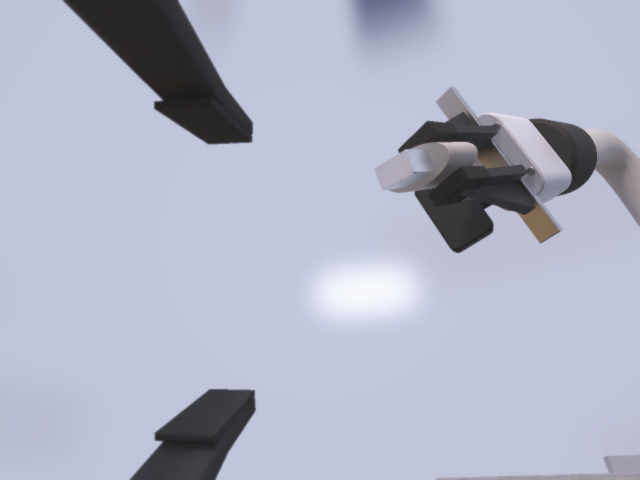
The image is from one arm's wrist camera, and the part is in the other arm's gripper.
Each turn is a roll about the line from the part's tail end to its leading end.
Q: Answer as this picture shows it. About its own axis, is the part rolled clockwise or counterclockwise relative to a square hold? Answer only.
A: Clockwise
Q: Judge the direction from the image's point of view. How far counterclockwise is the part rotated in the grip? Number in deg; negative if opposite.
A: -14
